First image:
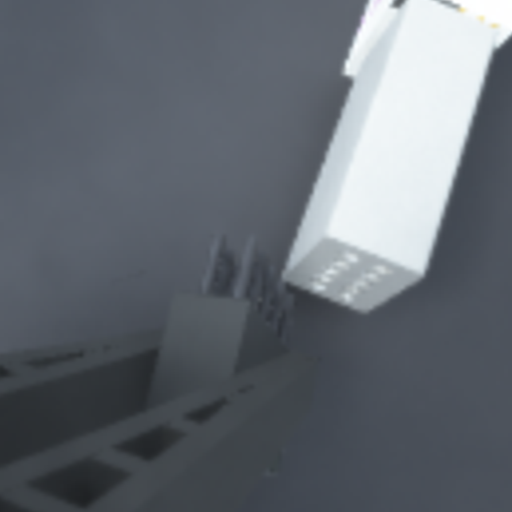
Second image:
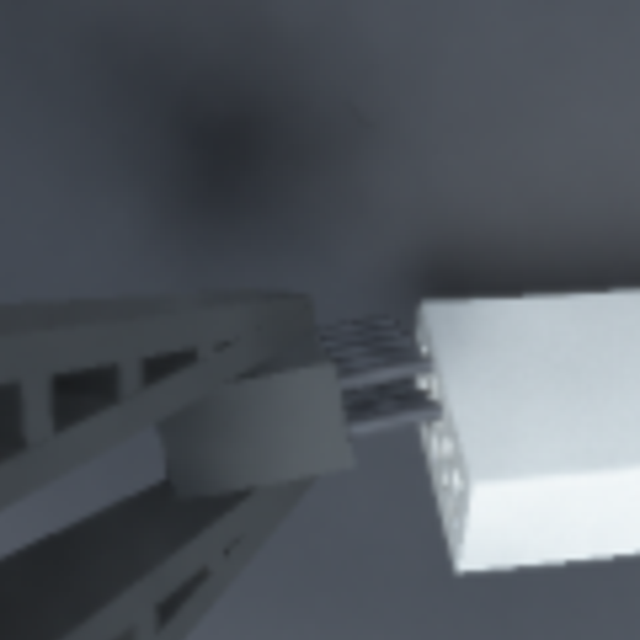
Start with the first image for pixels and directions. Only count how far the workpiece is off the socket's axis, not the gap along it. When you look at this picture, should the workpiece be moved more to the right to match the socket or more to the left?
right

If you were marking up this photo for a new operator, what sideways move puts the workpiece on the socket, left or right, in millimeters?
Right, 13.5 mm

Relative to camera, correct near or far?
Far

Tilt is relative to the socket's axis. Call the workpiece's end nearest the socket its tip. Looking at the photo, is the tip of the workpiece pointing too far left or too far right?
It's pointing too far left.

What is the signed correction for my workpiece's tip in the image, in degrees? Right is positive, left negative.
7°

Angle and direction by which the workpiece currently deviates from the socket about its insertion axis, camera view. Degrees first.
30° counterclockwise

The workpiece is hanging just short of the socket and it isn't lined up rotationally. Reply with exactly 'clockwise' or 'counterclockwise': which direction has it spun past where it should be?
counterclockwise

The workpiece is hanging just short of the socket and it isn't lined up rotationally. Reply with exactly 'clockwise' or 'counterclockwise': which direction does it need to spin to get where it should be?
clockwise

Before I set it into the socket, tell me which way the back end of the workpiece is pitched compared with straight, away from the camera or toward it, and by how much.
Toward the camera by 5°

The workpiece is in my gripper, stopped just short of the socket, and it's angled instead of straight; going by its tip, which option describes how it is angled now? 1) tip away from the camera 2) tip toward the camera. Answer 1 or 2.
1

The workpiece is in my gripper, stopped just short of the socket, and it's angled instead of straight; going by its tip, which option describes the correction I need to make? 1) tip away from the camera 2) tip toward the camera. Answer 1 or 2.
2
